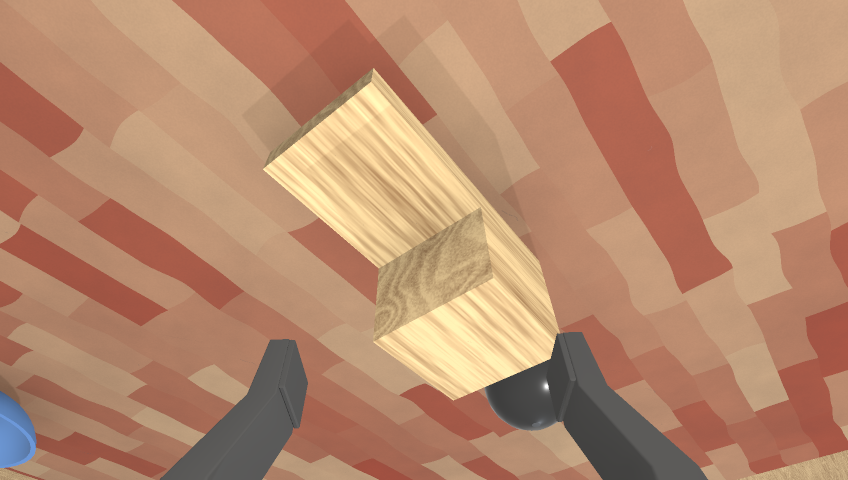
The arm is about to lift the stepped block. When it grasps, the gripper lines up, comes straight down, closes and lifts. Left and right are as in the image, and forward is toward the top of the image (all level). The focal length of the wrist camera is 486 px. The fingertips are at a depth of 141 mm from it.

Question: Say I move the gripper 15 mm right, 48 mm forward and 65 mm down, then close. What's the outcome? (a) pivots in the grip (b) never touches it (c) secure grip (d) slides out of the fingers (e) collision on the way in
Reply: b

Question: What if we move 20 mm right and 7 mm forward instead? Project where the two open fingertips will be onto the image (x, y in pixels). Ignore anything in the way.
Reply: (369, 344) and (626, 338)

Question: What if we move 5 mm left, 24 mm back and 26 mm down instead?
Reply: (310, 342) and (509, 337)
